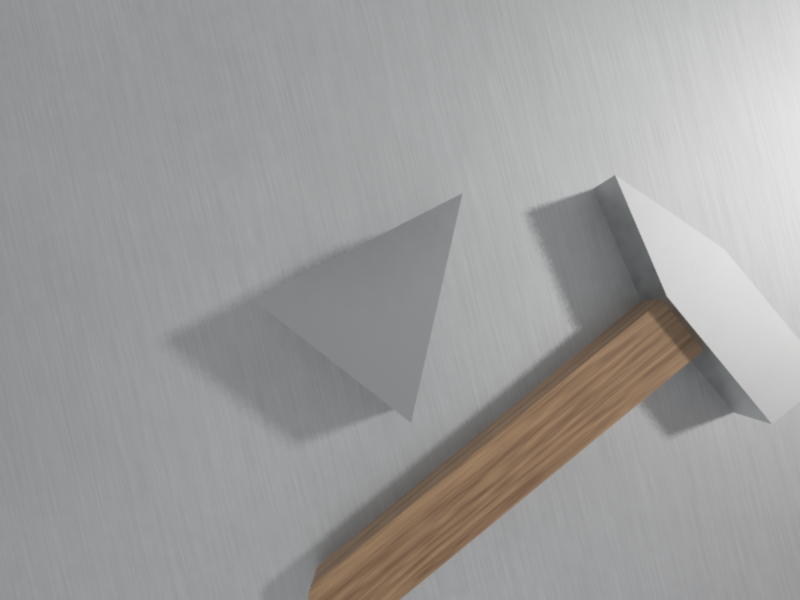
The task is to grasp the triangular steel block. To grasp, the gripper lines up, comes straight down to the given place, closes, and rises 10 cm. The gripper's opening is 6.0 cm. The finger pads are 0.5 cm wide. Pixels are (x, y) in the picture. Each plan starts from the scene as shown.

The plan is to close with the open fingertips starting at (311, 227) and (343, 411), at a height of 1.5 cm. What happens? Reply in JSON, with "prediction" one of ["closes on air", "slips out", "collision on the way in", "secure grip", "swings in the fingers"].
{"prediction": "slips out"}

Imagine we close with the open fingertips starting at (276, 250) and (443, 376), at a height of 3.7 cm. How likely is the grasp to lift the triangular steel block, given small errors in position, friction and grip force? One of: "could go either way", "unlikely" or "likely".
could go either way
